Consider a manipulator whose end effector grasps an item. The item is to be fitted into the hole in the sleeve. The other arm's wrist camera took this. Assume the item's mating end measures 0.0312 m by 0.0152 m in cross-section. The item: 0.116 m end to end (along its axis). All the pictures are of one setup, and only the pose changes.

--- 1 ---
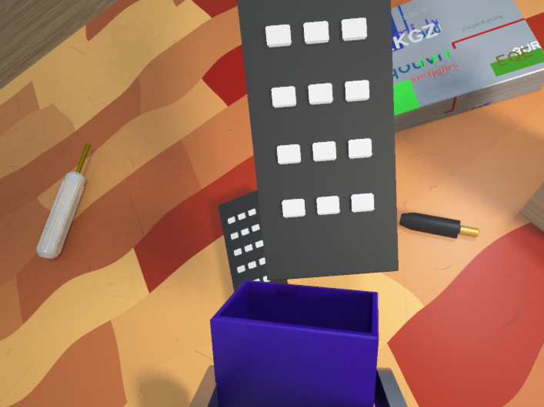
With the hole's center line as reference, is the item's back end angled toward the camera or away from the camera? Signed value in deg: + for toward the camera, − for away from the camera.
-6
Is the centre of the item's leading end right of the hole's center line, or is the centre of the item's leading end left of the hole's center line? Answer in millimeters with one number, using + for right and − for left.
7
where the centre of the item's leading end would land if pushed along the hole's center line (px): (330, 289)
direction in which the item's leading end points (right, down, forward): [0.08, 0.98, 0.19]
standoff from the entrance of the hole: 6 mm

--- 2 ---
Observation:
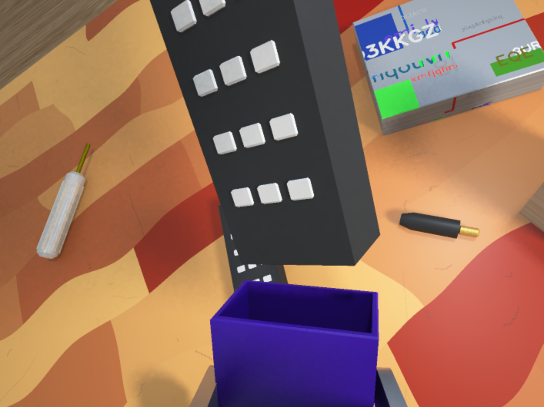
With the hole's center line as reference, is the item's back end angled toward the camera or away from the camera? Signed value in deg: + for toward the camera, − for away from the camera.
1
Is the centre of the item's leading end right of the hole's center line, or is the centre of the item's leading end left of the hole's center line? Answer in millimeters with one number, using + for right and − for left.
2
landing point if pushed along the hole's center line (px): (308, 297)
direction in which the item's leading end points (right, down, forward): [0.25, 0.92, 0.30]
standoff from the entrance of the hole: 12 mm

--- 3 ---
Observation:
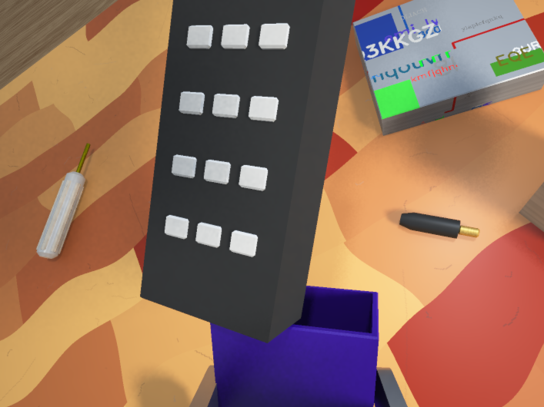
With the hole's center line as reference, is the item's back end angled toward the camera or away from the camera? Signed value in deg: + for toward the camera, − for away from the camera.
-8
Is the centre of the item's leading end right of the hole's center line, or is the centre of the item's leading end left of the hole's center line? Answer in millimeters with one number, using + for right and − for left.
-18
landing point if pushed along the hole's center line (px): (222, 321)
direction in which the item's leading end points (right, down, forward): [-0.17, 0.98, 0.12]
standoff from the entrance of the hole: 3 mm

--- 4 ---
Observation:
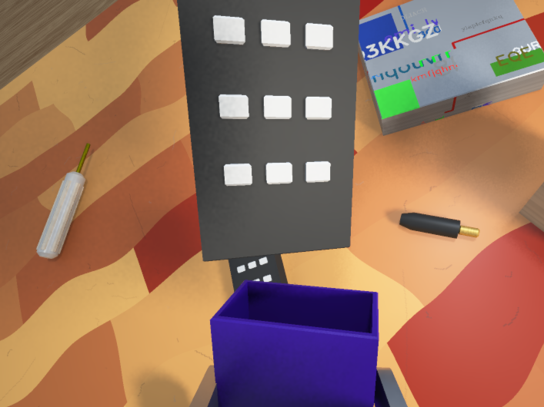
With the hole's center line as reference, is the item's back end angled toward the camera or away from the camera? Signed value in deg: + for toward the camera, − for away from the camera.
0
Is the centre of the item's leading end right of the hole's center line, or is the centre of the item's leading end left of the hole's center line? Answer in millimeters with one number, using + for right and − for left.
-6
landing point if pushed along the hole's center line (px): (275, 302)
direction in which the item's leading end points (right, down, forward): [0.00, 0.96, 0.29]
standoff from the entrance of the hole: 15 mm

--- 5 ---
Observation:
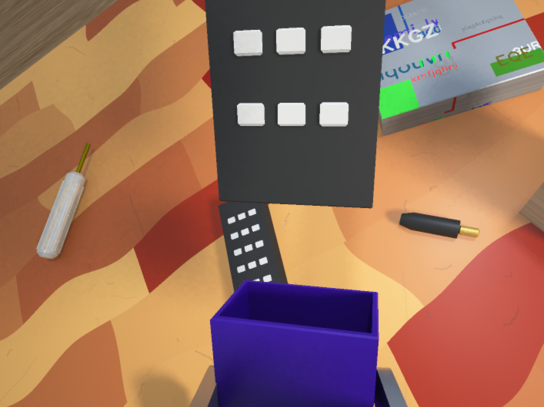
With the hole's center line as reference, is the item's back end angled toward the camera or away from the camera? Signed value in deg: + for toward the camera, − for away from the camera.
0
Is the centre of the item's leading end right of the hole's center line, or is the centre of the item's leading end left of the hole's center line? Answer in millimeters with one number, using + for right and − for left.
0
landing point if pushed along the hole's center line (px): (300, 303)
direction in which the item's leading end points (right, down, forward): [-0.01, 0.96, 0.29]
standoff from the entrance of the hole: 26 mm

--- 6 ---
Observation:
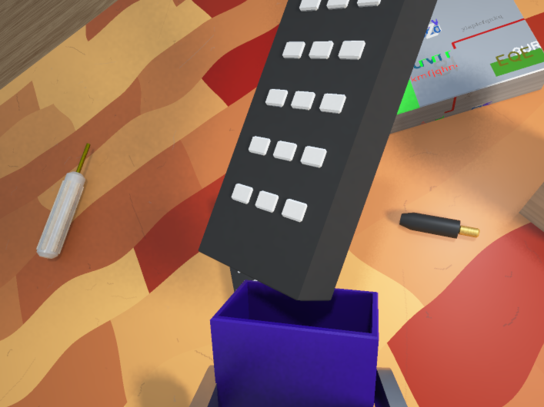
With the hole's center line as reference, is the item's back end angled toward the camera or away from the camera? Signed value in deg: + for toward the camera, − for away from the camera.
-16
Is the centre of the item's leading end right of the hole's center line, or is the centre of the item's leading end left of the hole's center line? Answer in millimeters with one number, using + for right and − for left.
-9
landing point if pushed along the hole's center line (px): (263, 299)
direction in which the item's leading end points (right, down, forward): [-0.34, 0.94, -0.01]
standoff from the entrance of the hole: 7 mm

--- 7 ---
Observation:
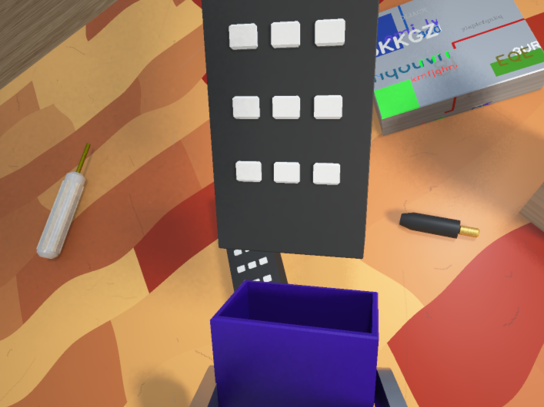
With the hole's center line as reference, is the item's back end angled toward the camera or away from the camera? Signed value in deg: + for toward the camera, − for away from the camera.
-1
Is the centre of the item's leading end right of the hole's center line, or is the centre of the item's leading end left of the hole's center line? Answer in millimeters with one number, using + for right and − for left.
-1
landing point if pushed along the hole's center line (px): (296, 302)
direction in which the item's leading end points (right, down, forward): [-0.01, 0.96, 0.28]
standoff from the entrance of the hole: 15 mm

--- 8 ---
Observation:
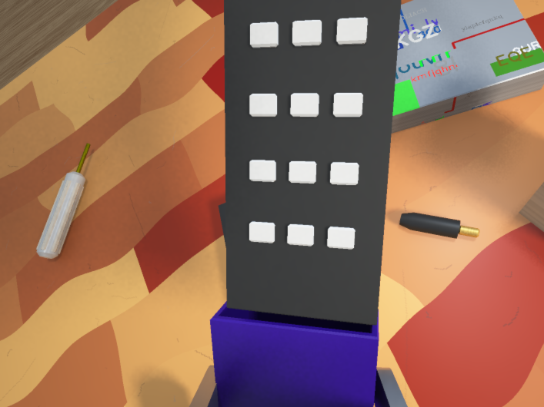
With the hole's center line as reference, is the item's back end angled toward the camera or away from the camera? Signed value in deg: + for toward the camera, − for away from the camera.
-7
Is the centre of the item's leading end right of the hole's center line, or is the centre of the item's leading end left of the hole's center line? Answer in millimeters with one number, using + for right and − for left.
1
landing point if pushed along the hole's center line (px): (305, 315)
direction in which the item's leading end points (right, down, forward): [-0.03, 0.98, 0.17]
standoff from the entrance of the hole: 3 mm
